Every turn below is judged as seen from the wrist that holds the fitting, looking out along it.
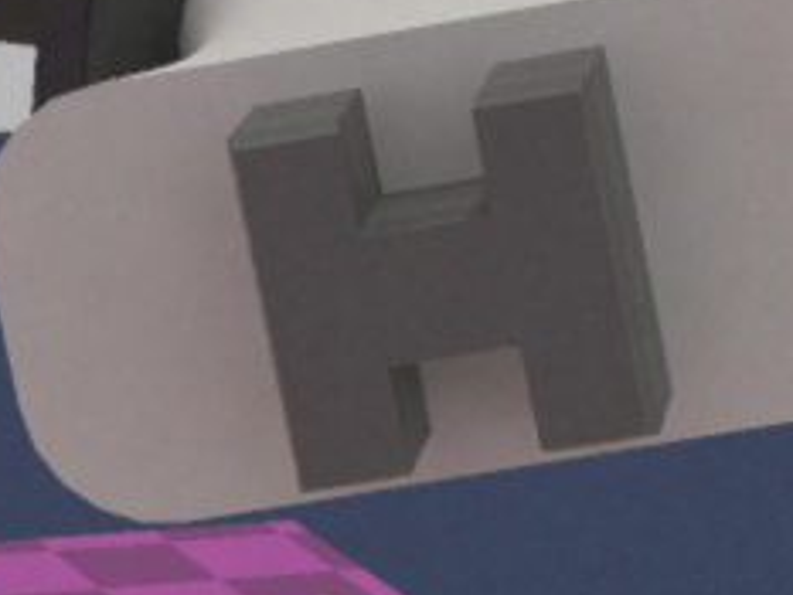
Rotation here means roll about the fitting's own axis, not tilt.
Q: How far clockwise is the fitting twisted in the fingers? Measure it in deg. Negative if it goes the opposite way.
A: 15.8
